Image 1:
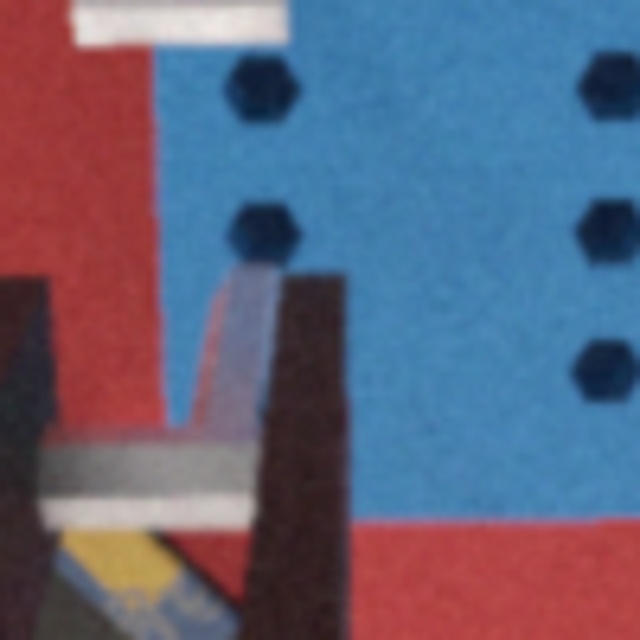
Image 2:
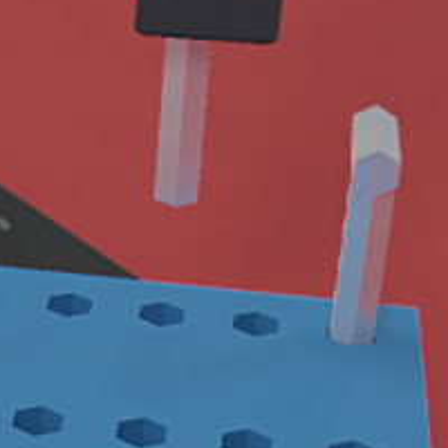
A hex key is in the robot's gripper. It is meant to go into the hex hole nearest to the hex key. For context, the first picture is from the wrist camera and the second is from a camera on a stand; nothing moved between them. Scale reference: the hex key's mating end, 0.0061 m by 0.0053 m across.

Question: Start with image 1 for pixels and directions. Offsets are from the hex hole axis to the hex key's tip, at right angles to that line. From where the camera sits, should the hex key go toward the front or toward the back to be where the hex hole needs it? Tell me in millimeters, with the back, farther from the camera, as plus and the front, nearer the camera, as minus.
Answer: +0.6 mm

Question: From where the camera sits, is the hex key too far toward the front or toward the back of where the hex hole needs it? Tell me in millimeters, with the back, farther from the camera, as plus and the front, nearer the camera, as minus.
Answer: -0.6 mm

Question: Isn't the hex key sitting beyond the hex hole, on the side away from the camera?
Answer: No
